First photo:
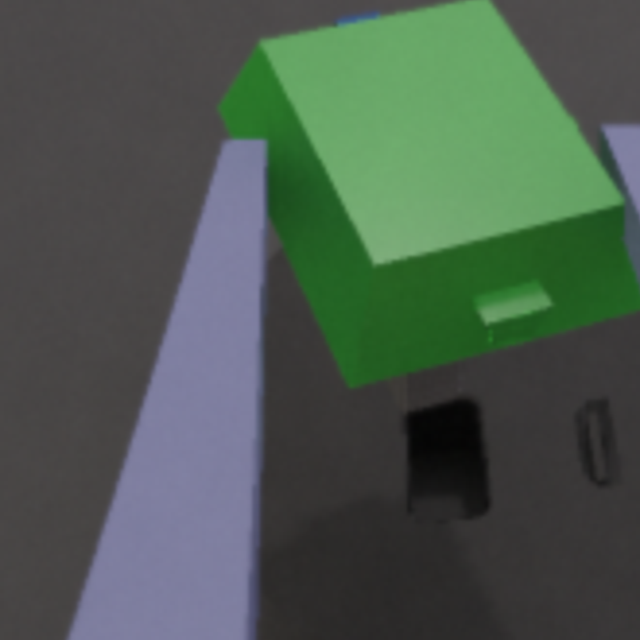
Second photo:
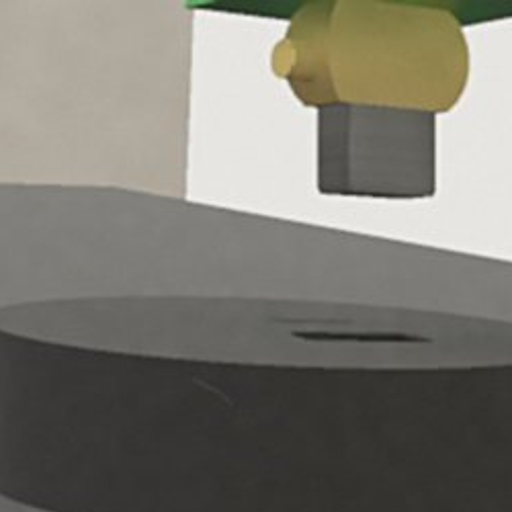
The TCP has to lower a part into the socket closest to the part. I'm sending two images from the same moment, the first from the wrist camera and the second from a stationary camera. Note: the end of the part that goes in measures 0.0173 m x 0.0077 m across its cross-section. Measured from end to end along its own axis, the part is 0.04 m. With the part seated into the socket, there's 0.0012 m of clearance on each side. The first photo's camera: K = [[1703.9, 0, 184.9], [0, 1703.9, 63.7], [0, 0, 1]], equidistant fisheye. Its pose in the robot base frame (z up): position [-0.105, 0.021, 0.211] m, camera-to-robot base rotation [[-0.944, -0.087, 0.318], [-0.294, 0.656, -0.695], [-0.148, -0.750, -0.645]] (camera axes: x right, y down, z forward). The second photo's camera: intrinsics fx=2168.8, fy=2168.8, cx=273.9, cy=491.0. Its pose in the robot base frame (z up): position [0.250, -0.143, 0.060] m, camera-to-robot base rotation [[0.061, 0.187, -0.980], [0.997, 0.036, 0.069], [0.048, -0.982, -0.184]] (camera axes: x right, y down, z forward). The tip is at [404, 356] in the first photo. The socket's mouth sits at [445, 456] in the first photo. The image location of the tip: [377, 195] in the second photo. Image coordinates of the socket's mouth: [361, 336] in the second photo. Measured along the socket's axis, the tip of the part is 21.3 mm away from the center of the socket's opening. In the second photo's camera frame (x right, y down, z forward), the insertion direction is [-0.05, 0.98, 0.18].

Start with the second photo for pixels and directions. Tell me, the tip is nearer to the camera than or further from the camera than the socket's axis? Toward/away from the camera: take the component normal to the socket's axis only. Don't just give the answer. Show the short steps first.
The second photo: tip at [377, 195], socket at [361, 336]
The first photo: tip at [404, 356], socket at [445, 456]
Let g be the gap along the axis, d the offset away from the second photo's camera, and s the offset to the right in the second photo
s ≈ 1.2 mm
In the second photo it looks 20.7 mm out along the axis: 0.99 g + 0.11 d = 20.7
In the first photo it looks -4.4 mm across the axis (right is positive): 0.94 d - 0.35 s = -4.4
Solving: g = 21.4 mm, d = -4.2 mm
=> nearer

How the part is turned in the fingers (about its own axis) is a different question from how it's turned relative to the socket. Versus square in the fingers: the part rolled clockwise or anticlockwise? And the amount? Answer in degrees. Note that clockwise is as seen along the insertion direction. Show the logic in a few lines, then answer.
Across its tip, its midline runs from [333, 192] to [419, 198]
Square in the fingers, that would run from [324, 194] to [428, 197]
So it's rolled about 19° anticlockwise
=> 19 degrees anticlockwise

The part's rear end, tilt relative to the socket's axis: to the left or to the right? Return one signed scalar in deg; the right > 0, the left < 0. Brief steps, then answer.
Tip at [377, 195]
20 mm back along its center line: [377, 57]
If it were straight, that would be at [384, 56]
The difference has a component of 7.6 px to the left
At about 6.9 px/mm, that's 7.6 / 6.9 = 1.1 mm
Its rear end leans asin(1.1 / 20) = 3° that way, so its tip points to the right
=> -3

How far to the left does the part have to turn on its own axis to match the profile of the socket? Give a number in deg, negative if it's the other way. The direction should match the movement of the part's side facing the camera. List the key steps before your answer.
Across its tip, its midline runs from [333, 192] to [419, 198]
Matched to the socket, that would run from [324, 194] to [428, 197]
So it's rolled about 18° to the right
=> 18

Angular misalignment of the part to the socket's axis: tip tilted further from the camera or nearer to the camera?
nearer

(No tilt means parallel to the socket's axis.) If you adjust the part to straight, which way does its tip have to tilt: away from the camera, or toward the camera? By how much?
Away from the camera, 8 degrees
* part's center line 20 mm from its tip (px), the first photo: [419, 247]
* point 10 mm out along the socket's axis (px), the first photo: [443, 411]
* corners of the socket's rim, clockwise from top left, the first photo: [404, 401], [477, 395], [489, 514], [411, 520]
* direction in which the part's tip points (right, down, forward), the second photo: [0.00, 1.00, 0.05]
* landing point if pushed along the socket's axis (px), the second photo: [368, 340]
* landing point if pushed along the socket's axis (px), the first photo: [412, 456]
